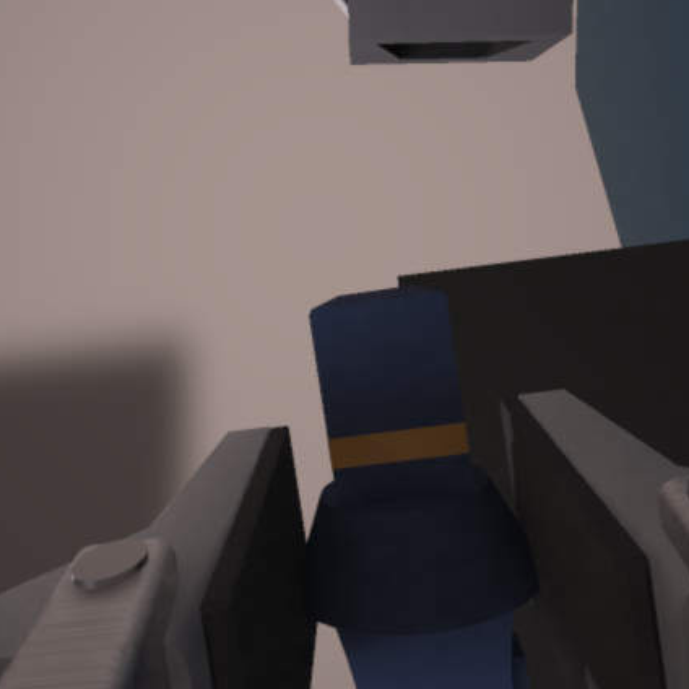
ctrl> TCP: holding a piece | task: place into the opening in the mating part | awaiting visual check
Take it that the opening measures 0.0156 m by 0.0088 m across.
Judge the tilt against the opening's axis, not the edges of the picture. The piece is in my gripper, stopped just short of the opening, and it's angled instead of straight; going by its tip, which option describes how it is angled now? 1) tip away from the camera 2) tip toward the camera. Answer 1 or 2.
1

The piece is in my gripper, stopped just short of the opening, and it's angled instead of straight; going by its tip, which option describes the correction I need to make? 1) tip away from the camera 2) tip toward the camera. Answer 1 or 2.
2

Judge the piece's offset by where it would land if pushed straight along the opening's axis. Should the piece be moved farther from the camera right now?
Yes

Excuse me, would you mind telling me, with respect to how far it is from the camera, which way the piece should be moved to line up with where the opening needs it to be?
Farther from the camera

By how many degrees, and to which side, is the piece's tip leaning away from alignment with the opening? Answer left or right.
8 degrees, left

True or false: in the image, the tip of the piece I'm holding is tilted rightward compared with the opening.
False

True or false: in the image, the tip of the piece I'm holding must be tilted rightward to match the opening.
True

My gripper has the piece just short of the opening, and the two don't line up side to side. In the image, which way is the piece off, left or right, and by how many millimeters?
Left, 7.5 mm

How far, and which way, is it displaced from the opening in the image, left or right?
7.5 mm left

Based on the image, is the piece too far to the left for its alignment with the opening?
Yes
